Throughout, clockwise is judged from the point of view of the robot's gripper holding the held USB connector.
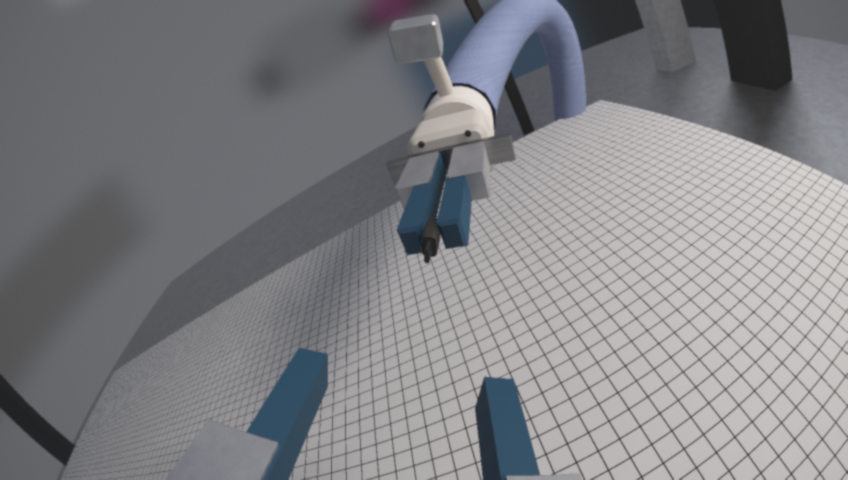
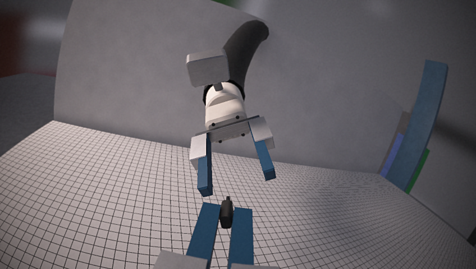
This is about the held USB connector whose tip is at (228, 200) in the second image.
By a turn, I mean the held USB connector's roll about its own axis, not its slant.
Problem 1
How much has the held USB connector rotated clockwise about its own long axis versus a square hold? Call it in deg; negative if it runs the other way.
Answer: -15.3
